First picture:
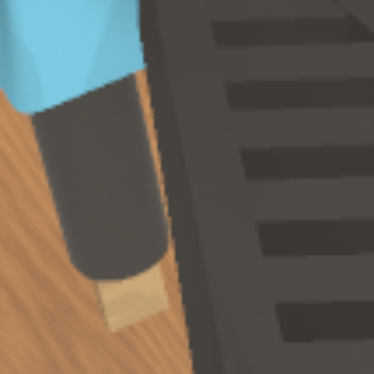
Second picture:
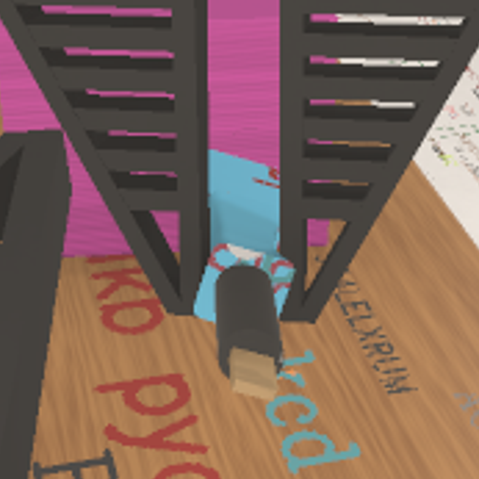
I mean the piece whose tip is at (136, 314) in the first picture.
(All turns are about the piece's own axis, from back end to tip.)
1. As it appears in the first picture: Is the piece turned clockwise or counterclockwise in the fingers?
Counterclockwise
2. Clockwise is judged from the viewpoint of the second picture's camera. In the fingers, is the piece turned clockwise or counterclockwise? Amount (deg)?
18° clockwise
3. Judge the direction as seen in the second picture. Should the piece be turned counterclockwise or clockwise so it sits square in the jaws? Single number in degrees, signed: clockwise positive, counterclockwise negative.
-18
